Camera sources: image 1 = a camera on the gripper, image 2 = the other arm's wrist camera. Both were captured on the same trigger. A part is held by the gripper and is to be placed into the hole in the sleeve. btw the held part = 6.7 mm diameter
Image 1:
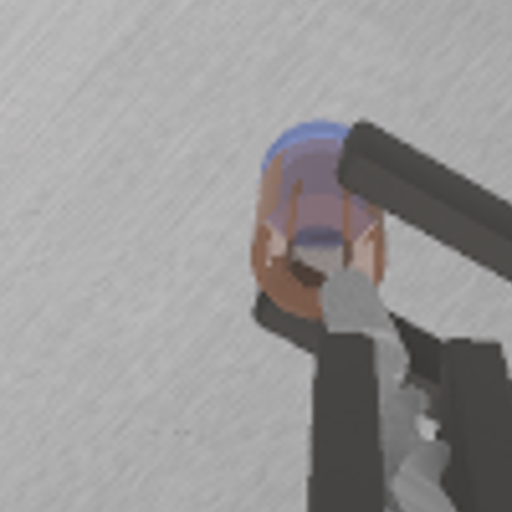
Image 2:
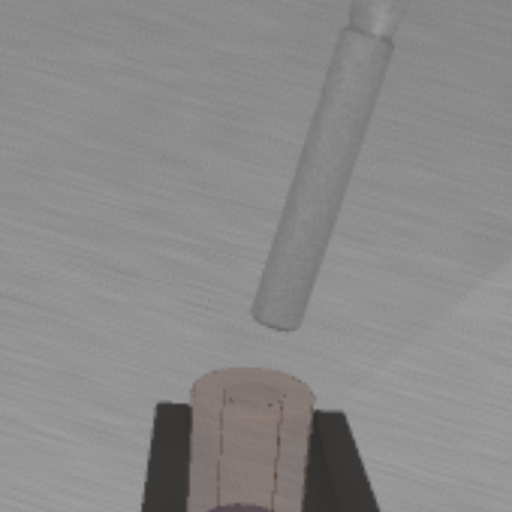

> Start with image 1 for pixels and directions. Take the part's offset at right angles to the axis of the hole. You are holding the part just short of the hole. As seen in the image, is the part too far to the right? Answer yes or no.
Yes
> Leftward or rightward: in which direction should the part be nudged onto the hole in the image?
Leftward
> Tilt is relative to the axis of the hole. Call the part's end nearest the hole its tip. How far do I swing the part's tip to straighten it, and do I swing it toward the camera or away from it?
14°, toward the camera
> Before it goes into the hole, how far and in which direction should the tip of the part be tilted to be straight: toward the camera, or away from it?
14° toward the camera
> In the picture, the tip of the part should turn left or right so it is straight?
right
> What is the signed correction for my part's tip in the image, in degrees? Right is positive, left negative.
4°
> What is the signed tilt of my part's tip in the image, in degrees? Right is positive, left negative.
-4°
